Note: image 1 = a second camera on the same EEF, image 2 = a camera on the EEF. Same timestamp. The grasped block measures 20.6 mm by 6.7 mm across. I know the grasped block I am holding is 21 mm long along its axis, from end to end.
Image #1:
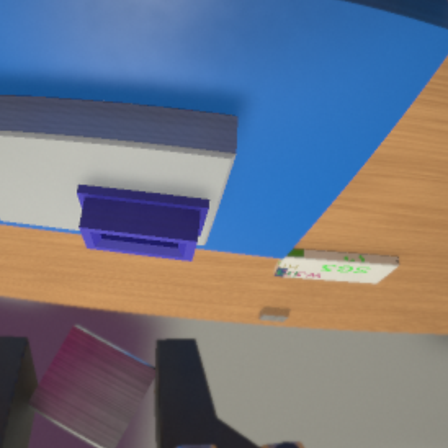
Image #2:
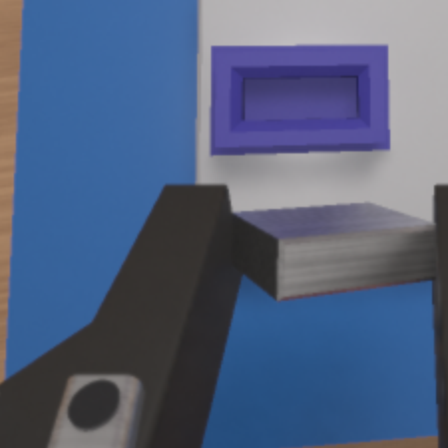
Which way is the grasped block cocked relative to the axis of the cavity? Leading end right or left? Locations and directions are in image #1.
right
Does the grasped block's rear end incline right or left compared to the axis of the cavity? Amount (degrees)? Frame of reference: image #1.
left, 21°
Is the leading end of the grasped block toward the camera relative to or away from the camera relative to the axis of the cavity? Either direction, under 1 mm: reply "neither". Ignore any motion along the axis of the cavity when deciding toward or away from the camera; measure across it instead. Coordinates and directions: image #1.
toward
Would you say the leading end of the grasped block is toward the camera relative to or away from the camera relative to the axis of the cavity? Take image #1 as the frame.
toward
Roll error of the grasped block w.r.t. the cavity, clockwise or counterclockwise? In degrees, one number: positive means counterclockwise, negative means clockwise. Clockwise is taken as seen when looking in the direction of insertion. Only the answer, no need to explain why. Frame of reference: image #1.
-1
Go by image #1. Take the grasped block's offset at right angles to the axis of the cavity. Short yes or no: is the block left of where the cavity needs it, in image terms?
Yes
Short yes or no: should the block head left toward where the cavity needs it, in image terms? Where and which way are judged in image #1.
No
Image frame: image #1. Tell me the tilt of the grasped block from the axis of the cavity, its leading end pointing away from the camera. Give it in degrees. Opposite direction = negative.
0
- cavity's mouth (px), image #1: (138, 245)
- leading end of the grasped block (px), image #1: (116, 348)
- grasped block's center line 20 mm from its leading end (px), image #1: (72, 426)
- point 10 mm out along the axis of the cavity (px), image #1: (133, 280)
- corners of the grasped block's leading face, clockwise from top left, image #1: (77, 324), (156, 367), (155, 370), (80, 329)
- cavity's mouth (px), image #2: (301, 97)
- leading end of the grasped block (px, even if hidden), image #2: (301, 230)
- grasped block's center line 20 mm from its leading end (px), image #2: (361, 259)
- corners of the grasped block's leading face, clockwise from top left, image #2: (234, 215), (363, 205), (363, 244), (232, 257)
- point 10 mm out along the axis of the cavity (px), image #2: (300, 96)
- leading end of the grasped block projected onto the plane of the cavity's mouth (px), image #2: (302, 202)
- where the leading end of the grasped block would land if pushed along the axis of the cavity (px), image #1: (136, 219)
